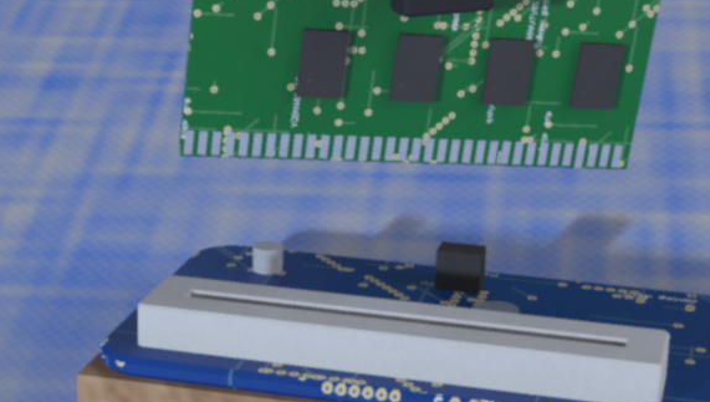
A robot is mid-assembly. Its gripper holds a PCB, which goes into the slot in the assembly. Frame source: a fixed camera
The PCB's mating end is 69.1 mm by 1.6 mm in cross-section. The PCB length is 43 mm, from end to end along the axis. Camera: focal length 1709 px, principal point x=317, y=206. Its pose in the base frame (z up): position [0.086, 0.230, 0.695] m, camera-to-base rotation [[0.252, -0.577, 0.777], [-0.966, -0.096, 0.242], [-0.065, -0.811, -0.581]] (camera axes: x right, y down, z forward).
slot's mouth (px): x=400, y=317
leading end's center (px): x=408, y=161
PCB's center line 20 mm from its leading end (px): x=428, y=32
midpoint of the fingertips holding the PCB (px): x=428, y=6
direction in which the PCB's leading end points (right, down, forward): [-0.12, 0.92, 0.38]
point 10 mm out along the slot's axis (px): x=402, y=256
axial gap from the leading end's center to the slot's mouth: 27.3 mm
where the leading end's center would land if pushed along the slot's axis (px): x=402, y=333
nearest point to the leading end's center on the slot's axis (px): x=406, y=149
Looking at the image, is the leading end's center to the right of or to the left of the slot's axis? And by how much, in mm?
right, 0.5 mm
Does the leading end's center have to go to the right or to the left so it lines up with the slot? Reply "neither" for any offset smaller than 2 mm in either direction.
neither
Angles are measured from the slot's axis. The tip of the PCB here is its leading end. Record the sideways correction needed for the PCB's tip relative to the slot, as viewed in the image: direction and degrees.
Right, 5.9°
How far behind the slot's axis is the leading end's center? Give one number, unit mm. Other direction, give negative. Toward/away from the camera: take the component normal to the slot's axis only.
-6.7
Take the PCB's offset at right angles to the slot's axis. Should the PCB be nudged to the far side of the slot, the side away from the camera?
Yes
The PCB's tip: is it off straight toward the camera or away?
Away, by 4.9°.
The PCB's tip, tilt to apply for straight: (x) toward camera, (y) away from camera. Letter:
x
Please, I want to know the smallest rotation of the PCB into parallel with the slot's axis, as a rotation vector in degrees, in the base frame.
[-6, 4, 2]
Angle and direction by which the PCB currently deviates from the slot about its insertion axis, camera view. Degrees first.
27.8° counterclockwise
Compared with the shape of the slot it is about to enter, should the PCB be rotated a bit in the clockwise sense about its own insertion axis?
Yes
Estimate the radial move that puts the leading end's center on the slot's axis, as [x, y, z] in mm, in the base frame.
[6.1, 1.8, -2.1]
